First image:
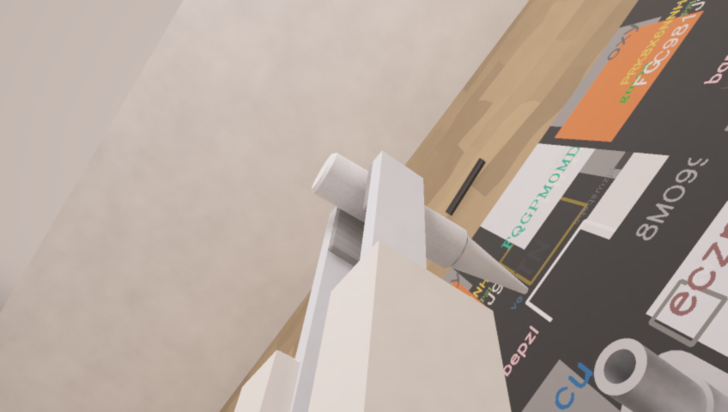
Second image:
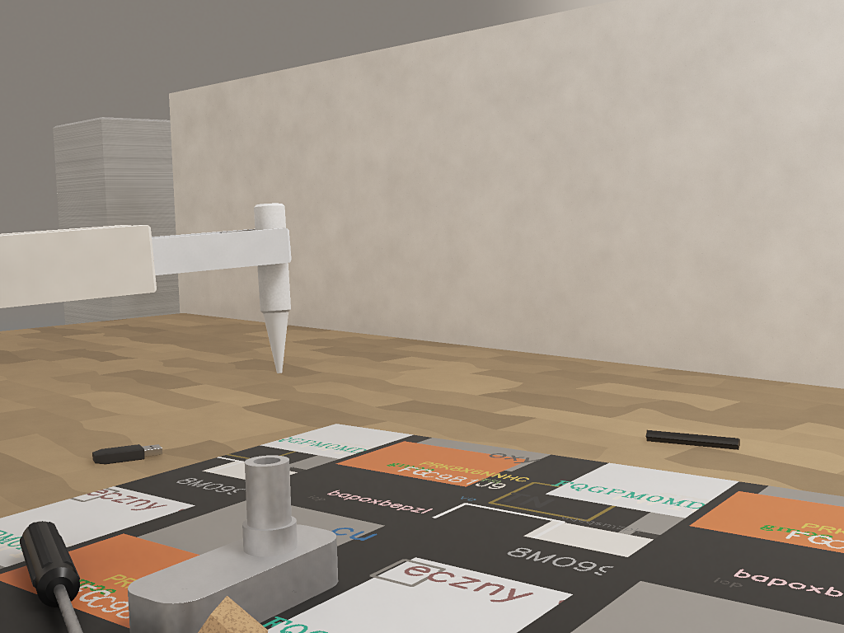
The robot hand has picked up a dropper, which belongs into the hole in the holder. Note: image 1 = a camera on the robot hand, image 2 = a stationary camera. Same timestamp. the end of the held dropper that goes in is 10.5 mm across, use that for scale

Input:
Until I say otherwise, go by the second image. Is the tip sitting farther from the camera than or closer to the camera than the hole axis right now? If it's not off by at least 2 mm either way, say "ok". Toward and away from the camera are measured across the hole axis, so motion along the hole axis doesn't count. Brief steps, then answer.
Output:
The second image: tip at (279, 372), hole at (266, 460)
The first image: tip at (525, 290), hole at (619, 366)
Let g be the gap along the axis, d the offset away from the second image's camera, and s the offset to the right in the second image
s ≈ 6.6 mm
In the second image it looks 35.5 mm out along the axis: 0.97 g + 0.24 d = 35.5
In the first image it looks -2.9 mm across the axis (down is positive): 0.7 d - 0.72 s = -2.9
Solving: g = 35.9 mm, d = 2.6 mm
=> Farther
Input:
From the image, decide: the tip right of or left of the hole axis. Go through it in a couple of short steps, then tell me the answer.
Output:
Tip at (279, 372), hole at (266, 460)
Gap along the axis ≈ 35.9 mm
Pushed straight in, it lands at (282, 458)
Its miss has a component of 16.1 px right
Scale that way ≈ 2.44 px/mm
Offset = 16.1 / 2.44 = 6.6 mm
=> Right
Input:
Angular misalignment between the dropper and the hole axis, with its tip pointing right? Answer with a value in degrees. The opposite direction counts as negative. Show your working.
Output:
Tip at (279, 372)
50 mm back along its center line: (272, 251)
If it were straight, that would be at (274, 251)
The difference has a component of 2.5 px left
At about 2.47 px/mm, that's 2.5 / 2.47 = 1.0 mm
Its back end leans asin(1.0 / 50) = 1° that way, so its tip points right
=> +1
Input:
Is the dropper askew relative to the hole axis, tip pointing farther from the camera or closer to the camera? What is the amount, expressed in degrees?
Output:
Closer, 4°
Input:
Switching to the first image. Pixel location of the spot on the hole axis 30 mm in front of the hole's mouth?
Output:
(546, 316)
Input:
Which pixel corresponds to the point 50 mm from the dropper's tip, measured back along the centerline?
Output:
(382, 206)
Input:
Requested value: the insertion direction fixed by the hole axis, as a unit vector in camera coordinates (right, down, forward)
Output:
[0.81, 0.54, 0.23]
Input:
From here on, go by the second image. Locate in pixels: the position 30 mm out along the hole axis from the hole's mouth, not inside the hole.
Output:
(263, 389)
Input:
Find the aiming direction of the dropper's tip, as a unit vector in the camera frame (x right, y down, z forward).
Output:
[0.06, 1.00, 0.03]
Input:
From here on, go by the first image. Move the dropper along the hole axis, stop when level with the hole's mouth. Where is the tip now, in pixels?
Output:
(611, 349)
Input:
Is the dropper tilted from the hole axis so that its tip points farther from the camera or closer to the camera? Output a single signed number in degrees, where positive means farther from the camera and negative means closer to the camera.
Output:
-2
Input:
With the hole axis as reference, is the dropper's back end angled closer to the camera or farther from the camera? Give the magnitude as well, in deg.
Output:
Farther, 2°
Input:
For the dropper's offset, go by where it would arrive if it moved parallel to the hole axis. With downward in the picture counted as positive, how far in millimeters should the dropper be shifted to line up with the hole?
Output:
+2.8 mm
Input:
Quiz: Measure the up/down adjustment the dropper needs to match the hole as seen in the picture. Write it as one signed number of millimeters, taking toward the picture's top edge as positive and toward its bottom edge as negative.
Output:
-2.8 mm
